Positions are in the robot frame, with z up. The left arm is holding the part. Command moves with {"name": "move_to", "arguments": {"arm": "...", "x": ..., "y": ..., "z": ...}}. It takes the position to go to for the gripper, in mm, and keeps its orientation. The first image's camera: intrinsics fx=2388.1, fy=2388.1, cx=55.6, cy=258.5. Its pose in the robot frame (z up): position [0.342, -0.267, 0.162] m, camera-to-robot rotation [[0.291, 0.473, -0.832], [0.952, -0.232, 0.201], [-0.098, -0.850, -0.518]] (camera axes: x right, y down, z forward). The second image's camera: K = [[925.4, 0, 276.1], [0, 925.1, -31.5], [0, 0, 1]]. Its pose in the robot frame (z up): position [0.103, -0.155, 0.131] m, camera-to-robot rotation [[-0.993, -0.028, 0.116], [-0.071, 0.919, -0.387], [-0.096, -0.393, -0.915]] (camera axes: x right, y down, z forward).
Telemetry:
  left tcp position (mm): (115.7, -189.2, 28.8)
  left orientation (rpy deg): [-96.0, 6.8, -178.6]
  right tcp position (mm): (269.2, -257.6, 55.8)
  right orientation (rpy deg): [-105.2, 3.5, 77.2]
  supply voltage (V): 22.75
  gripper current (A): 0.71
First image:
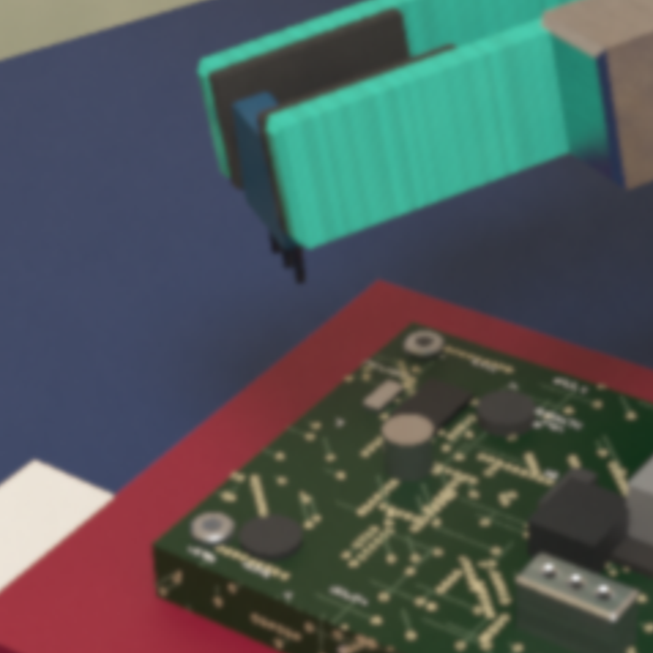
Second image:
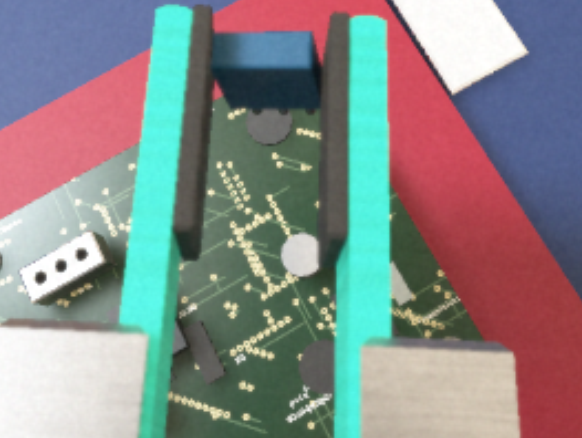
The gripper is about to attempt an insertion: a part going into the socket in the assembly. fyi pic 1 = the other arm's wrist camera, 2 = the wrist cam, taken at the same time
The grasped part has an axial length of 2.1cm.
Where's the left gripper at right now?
(115.7, -189.2, 28.8)
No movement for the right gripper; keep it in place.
{"name": "move_to", "arguments": {"arm": "right", "x": 269.2, "y": -257.6, "z": 55.8}}
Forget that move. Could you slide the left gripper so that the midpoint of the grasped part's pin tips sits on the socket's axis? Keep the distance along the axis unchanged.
{"name": "move_to", "arguments": {"arm": "left", "x": 151.6, "y": -169.9, "z": 28.8}}
